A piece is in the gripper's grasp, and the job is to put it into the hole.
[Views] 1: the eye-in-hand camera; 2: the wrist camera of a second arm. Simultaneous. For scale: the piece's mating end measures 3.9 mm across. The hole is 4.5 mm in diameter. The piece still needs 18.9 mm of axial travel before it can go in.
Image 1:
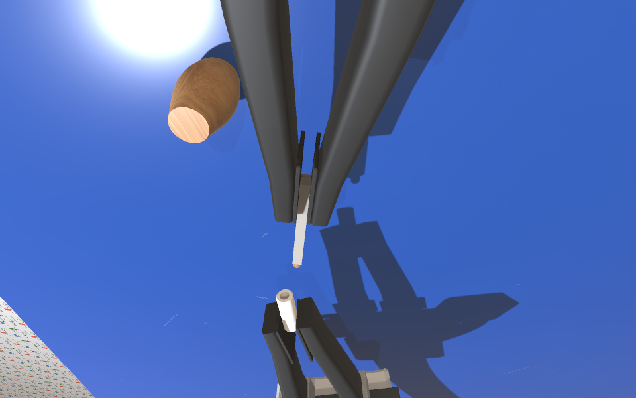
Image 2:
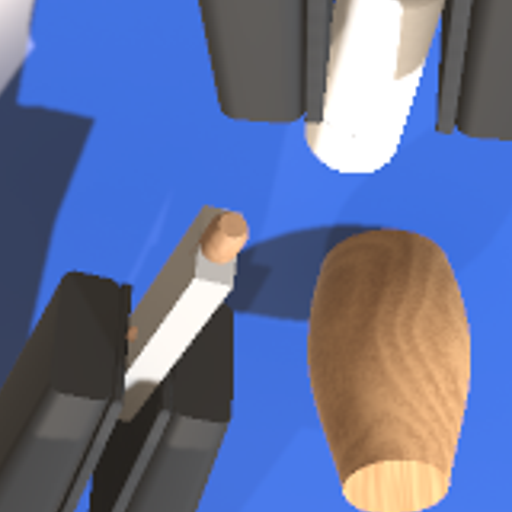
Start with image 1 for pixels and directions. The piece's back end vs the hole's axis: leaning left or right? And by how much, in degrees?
Right, 12°
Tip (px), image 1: [296, 265]
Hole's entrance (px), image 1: [284, 295]
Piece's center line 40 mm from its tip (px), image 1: [304, 188]
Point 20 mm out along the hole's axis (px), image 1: [277, 266]
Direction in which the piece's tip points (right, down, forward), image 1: [-0.11, 0.83, 0.54]
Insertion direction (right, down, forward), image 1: [0.10, 0.81, 0.58]
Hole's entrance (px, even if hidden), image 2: [351, 135]
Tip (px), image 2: [233, 224]
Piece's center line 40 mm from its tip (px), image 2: [127, 372]
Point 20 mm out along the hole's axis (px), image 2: [318, 248]
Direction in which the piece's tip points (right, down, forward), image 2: [0.40, -0.53, -0.75]
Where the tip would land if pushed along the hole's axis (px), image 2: [255, 115]
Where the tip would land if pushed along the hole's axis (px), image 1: [302, 293]
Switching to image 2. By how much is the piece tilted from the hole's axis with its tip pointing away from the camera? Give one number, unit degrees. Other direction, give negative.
-2
